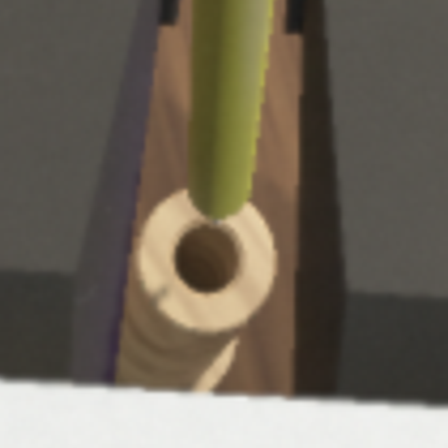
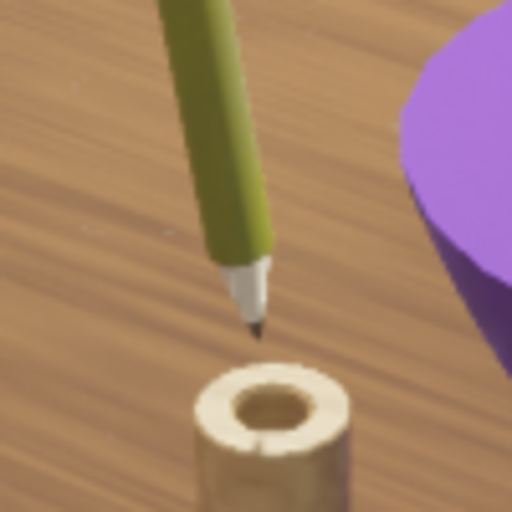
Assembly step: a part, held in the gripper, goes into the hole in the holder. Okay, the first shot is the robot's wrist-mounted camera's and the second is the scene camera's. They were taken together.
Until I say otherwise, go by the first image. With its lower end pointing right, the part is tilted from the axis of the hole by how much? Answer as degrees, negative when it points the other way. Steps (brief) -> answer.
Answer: Lower end at x=216, y=221
50 mm back along its center line: x=228, y=61
If it were straight, that would be at x=310, y=74
The difference has a component of 81.0 px left
At about 10.13 px/mm, that's 81.0 / 10.13 = 8.0 mm
Its tail end leans asin(8.0 / 50) = 9° that way, so its lower end points right
Answer: +9
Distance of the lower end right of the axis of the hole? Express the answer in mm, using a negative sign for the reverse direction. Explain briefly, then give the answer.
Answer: Lower end at x=216, y=221, hole at x=207, y=257
Gap along the axis ≈ 8.5 mm
Pushed straight in, it lands at x=203, y=241
Its miss has a component of 4.0 px left
Scale that way ≈ 7.94 px/mm
Offset = 4.0 / 7.94 = 0.5 mm
Answer: -0.5
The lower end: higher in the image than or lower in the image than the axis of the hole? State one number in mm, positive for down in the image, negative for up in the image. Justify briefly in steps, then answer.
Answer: Lower end at x=216, y=221, hole at x=207, y=257
Gap along the axis ≈ 8.5 mm
Pushed straight in, it lands at x=203, y=241
Its miss has a component of 16.2 px up in the image
Scale that way ≈ 8.39 px/mm
Offset = 16.2 / 8.39 = 1.9 mm
Answer: -1.9
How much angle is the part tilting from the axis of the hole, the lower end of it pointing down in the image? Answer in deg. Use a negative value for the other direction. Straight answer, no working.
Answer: +1
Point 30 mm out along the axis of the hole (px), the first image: x=256, y=184
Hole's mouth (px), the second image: x=272, y=407
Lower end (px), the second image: x=258, y=338
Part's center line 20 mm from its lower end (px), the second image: x=230, y=193
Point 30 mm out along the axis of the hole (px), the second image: x=271, y=176
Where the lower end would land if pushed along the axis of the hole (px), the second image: x=258, y=401
